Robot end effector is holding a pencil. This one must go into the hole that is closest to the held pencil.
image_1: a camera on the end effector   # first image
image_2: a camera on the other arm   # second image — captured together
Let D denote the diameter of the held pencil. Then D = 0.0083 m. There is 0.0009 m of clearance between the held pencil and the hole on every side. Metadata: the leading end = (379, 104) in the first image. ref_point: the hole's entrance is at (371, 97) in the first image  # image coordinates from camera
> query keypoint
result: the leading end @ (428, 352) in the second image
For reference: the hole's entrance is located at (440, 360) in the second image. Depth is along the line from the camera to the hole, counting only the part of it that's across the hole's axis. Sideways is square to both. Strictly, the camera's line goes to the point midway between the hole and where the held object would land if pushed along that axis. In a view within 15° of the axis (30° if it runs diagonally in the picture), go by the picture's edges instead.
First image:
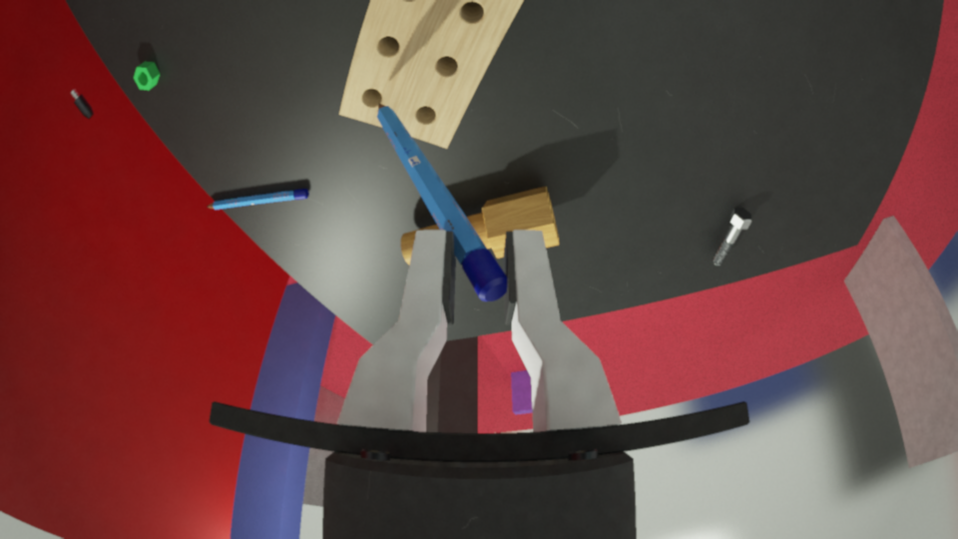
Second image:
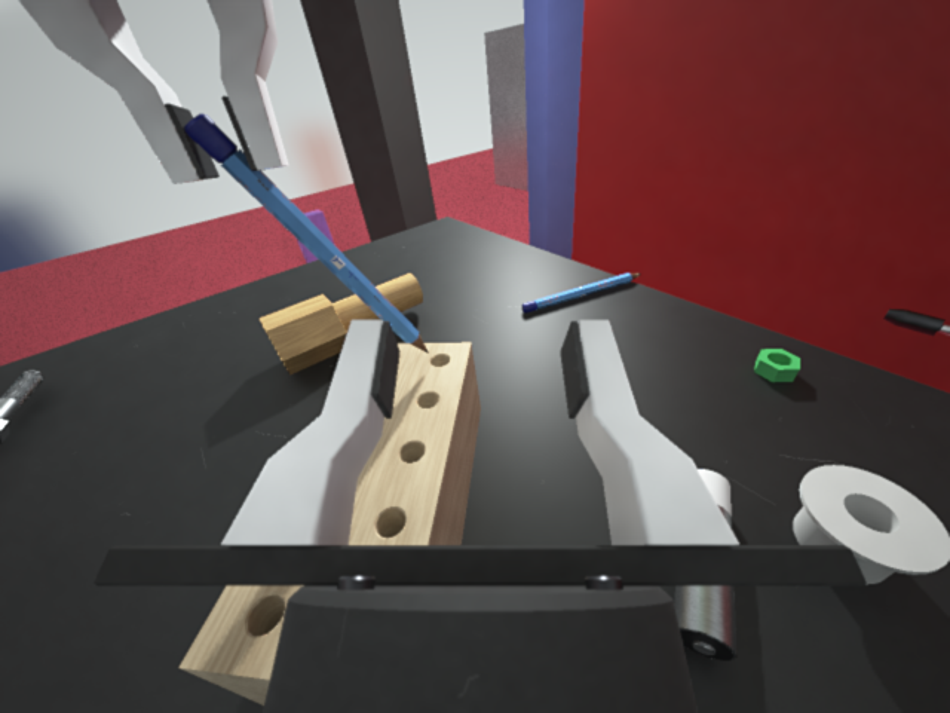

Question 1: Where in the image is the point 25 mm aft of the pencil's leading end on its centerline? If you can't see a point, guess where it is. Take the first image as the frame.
(391, 124)
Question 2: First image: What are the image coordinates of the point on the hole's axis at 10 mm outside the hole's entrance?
(366, 106)
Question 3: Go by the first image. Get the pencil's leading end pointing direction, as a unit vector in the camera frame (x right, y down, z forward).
[-0.43, -0.69, 0.59]
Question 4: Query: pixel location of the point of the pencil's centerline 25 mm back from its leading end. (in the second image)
(396, 321)
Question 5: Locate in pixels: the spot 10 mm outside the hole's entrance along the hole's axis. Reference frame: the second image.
(436, 344)
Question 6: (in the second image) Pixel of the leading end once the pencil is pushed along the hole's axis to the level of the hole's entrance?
(430, 361)
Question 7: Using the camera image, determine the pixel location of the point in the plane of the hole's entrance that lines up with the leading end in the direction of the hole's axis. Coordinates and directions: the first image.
(381, 99)
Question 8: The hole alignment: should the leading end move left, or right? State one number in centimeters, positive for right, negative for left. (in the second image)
0.51
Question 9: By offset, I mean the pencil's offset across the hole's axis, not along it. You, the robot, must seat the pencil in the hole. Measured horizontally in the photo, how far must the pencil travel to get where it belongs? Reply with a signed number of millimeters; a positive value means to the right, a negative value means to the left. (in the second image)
+5.1 mm
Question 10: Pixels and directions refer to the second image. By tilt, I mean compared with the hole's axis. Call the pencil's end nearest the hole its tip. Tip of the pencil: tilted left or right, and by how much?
Right by 25°
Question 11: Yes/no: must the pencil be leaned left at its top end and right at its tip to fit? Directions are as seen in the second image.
no
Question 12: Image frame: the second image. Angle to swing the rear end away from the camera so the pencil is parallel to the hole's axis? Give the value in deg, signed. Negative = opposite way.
4
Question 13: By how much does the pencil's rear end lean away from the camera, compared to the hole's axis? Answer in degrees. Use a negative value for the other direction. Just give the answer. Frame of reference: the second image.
-4
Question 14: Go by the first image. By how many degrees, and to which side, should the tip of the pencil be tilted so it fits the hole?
20° to the right
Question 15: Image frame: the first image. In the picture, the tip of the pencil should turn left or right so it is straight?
right
